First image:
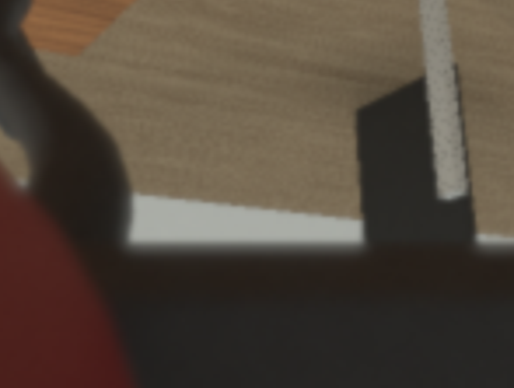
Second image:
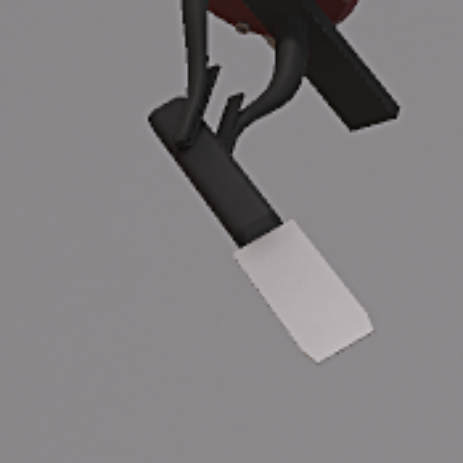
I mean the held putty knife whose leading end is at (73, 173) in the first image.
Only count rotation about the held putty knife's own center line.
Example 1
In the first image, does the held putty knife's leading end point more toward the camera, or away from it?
Away
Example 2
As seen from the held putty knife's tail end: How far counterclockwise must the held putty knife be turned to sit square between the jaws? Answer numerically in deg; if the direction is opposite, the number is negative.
-12
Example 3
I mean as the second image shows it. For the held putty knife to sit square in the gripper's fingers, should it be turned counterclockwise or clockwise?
Counterclockwise
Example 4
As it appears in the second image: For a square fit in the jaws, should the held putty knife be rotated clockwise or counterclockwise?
Counterclockwise
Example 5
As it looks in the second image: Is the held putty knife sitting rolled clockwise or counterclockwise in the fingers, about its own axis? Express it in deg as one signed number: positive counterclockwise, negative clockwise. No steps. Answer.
-12
